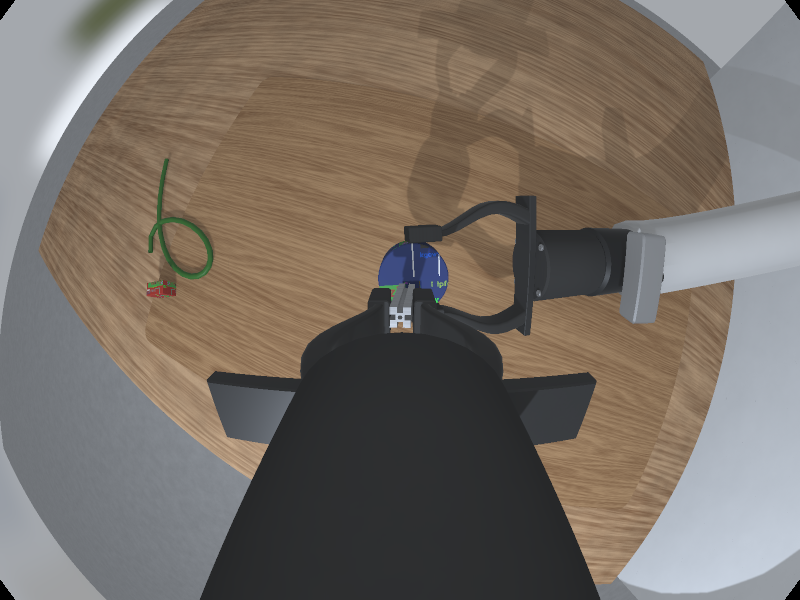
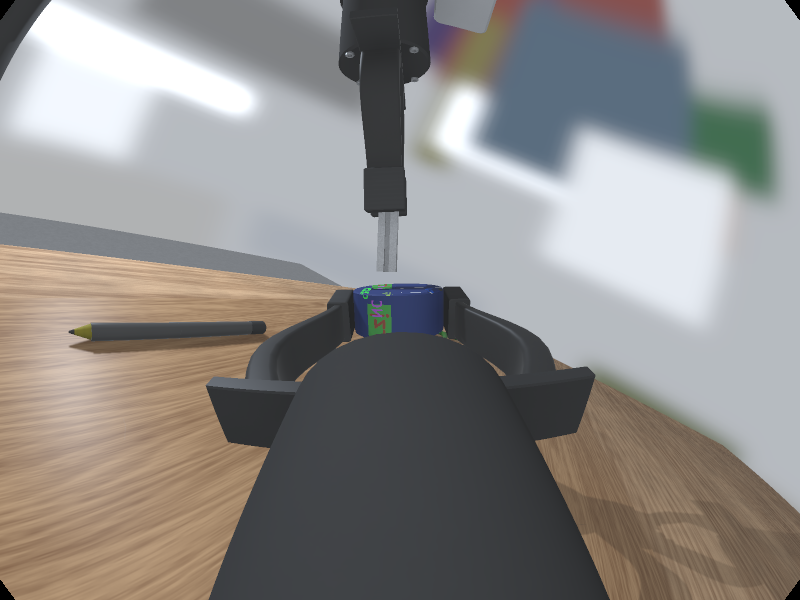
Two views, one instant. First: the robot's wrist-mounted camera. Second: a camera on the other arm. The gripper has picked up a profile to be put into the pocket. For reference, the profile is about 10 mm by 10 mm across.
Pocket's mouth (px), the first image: [412, 289]
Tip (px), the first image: [407, 291]
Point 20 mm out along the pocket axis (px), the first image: [413, 299]
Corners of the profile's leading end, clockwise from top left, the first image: [399, 283], [415, 283], [414, 299], [399, 298]
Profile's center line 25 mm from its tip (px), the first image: [404, 301]
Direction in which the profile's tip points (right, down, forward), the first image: [0.08, -0.25, 0.96]
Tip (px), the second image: [386, 271]
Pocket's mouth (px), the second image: [384, 288]
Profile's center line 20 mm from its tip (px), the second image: [388, 234]
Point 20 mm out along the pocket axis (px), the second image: [382, 250]
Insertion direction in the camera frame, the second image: [0.03, 0.99, 0.16]
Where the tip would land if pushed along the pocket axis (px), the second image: [387, 287]
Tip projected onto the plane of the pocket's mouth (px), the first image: [406, 287]
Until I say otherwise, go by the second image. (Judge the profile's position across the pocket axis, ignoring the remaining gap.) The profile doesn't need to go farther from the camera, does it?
No, it doesn't.
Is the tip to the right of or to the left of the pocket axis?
Right
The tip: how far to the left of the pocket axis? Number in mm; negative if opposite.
-2
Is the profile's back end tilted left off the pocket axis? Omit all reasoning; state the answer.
No
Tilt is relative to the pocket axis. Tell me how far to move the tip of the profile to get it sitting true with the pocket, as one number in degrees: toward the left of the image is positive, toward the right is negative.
-4°
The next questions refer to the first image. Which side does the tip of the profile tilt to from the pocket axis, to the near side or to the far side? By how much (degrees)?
4° to the far side
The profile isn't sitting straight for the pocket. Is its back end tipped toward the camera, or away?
Toward
